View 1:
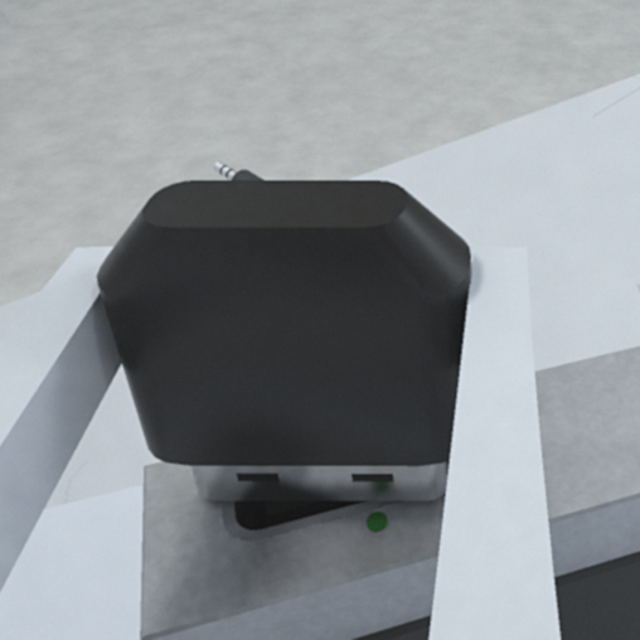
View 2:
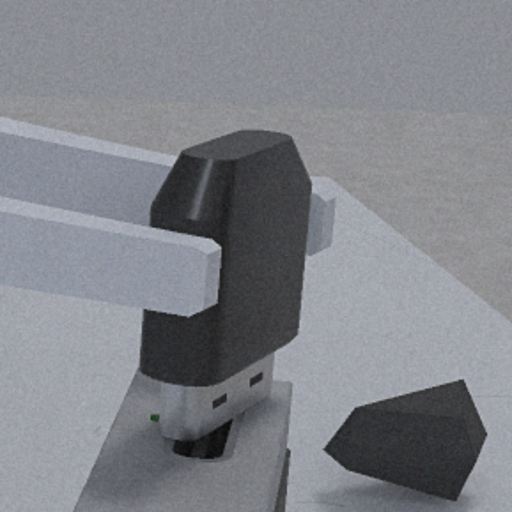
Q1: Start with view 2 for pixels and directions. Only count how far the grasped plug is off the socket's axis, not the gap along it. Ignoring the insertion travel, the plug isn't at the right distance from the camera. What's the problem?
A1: It's too far from the camera.
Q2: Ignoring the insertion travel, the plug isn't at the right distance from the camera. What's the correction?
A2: Bring it closer to the camera.
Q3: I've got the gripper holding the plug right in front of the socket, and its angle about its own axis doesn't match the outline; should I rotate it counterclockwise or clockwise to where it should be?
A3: Rotate it 19° counterclockwise.
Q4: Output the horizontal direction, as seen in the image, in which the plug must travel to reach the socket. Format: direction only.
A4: left
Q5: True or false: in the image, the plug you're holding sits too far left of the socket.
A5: False
